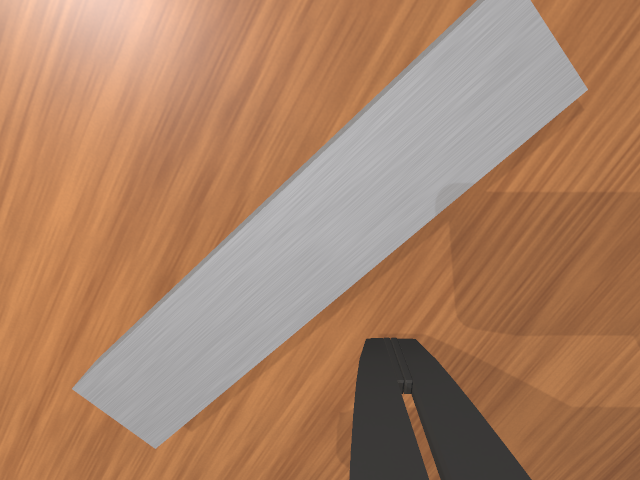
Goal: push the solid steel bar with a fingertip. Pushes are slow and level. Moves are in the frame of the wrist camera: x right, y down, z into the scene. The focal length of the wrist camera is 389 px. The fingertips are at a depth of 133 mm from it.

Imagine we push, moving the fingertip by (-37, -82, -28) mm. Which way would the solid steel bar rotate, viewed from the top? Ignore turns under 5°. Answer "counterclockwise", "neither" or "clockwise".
counterclockwise

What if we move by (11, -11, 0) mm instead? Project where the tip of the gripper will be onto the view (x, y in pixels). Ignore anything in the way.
(420, 312)

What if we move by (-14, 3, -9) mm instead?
(350, 361)

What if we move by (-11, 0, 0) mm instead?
(356, 343)

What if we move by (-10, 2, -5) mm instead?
(361, 353)
